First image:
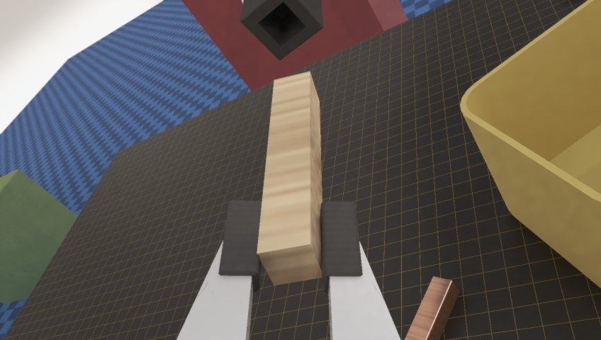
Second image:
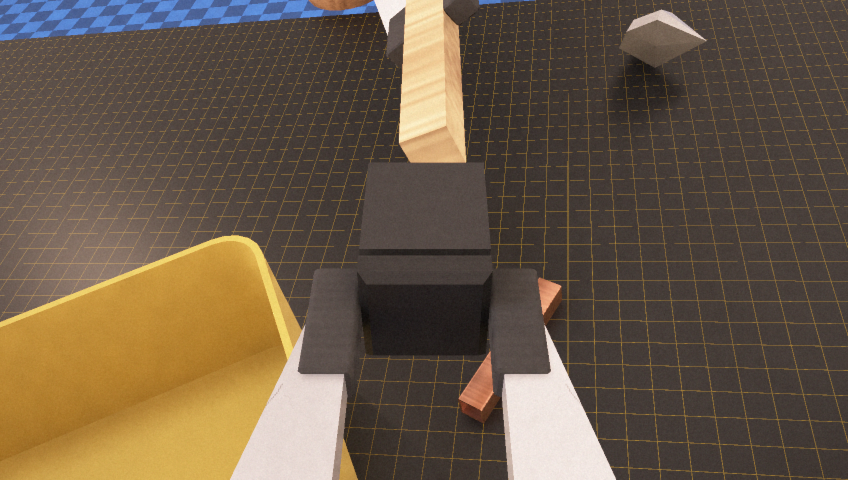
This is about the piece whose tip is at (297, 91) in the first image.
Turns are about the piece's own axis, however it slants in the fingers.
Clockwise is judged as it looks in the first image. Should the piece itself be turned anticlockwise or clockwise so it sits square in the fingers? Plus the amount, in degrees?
Clockwise, 17°
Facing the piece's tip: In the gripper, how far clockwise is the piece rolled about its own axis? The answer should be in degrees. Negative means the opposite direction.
17
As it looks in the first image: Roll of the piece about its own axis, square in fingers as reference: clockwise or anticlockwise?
Anticlockwise
